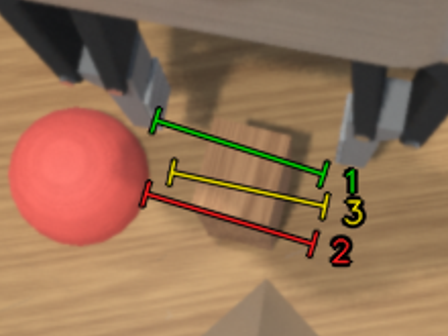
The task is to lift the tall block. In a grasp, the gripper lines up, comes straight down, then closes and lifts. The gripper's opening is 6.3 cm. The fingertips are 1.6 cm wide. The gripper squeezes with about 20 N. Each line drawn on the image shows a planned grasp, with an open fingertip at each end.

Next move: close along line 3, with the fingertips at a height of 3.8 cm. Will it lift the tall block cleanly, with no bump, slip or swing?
Yes
